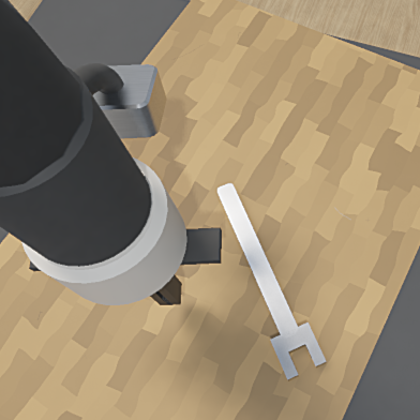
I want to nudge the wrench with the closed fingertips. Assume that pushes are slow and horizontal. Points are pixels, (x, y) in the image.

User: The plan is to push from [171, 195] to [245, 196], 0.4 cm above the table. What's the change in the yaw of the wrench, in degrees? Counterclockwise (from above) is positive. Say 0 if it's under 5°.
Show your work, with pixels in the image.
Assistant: In the image, it goes mostly right.
The center of mass is at [267, 281].
The push's line passes above the center of mass.
Pushing right, above the center of mass, turns it clockwise.
Answer: -14
